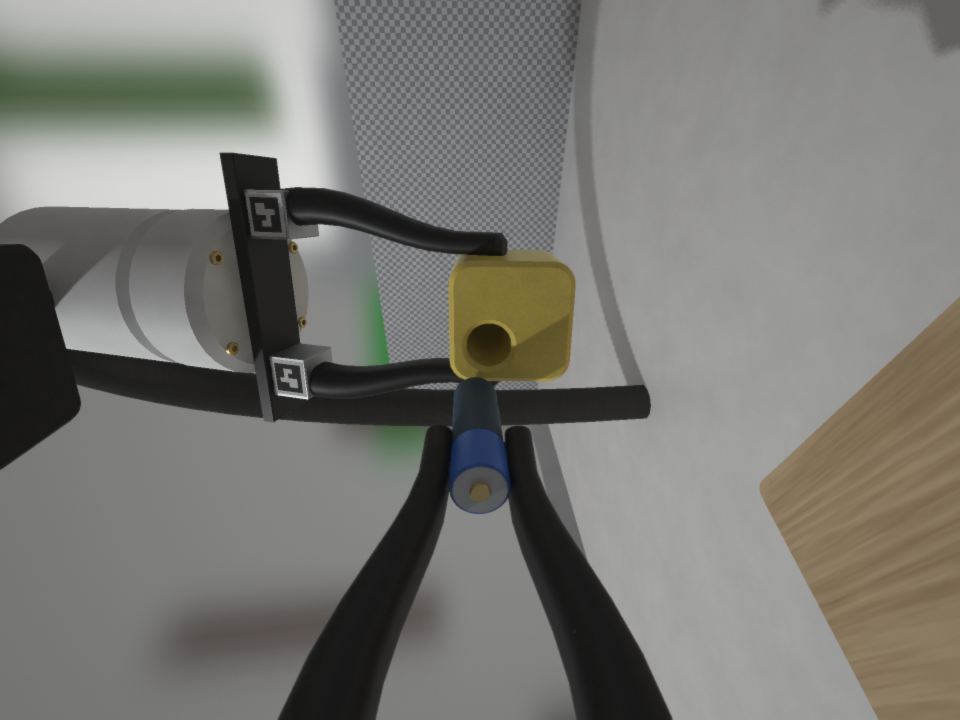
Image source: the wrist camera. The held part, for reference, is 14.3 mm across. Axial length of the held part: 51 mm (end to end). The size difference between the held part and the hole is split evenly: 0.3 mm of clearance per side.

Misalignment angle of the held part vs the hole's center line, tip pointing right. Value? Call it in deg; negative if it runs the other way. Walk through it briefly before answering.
Tip at [475, 396]
50 mm back along its center line: [480, 490]
If it were straight, that would be at [472, 484]
The difference has a component of 7.4 px right
At about 4.31 px/mm, that's 7.4 / 4.31 = 1.7 mm
Its tail end leans asin(1.7 / 50) = 2° that way, so its tip points left
Final answer: -2
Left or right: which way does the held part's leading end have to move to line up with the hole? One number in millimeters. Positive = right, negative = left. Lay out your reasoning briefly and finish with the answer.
Tip at [475, 396], hole at [489, 346]
Gap along the axis ≈ 2.0 mm
Pushed straight in, it lands at [475, 393]
Its miss has a component of 14.3 px left
Scale that way ≈ 3.0 px/mm
Offset = 14.3 / 3.0 = 4.8 mm
Final answer: 4.8
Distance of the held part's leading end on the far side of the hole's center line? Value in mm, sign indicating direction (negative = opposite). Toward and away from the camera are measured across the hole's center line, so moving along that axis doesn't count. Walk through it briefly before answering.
Tip at [475, 396], hole at [489, 346]
Gap along the axis ≈ 2.0 mm
Pushed straight in, it lands at [475, 393]
Its miss has a component of 47.0 px away from the camera
Scale that way ≈ 2.8 px/mm
Offset = 47.0 / 2.8 = 16.8 mm
Final answer: 16.8
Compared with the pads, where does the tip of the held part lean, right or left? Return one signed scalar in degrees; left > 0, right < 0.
2
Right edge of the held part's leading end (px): [496, 395]
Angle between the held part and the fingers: 6°
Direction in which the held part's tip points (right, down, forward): [-0.05, -0.36, 0.93]
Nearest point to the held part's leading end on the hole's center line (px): [489, 348]
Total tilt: 3°
